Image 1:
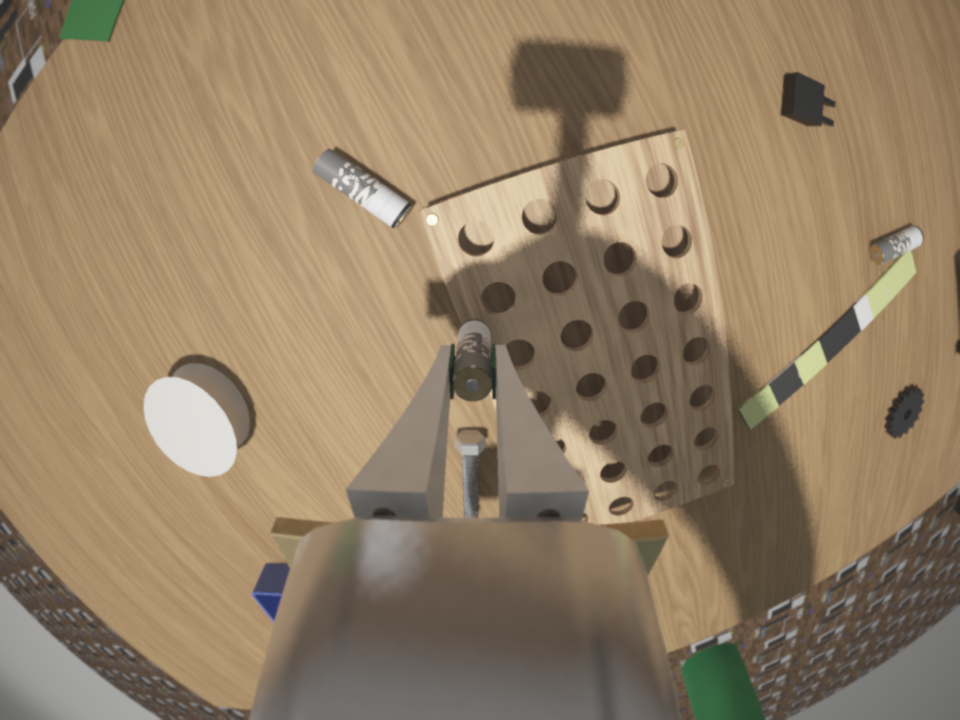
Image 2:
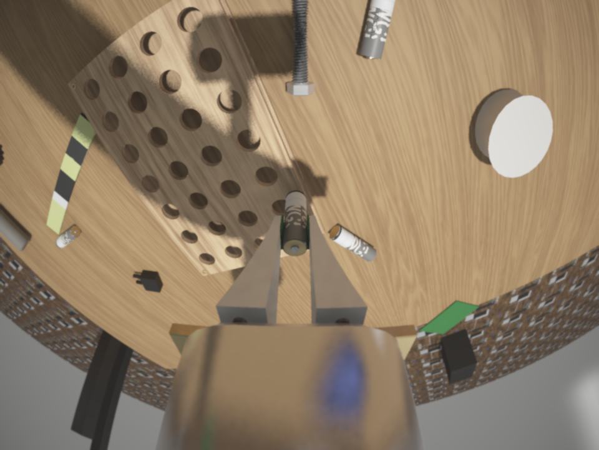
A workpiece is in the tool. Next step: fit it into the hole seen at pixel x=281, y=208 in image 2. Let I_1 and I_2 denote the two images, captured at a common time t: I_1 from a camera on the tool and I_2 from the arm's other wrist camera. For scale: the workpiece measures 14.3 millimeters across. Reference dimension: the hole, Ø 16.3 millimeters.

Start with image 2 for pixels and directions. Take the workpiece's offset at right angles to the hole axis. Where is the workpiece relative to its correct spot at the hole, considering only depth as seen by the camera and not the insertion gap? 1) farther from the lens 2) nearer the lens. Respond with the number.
2

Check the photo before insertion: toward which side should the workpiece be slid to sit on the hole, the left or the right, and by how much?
The left, 10 mm

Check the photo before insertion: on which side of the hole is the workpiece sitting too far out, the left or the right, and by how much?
The right, 10 mm

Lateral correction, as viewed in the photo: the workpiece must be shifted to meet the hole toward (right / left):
Left
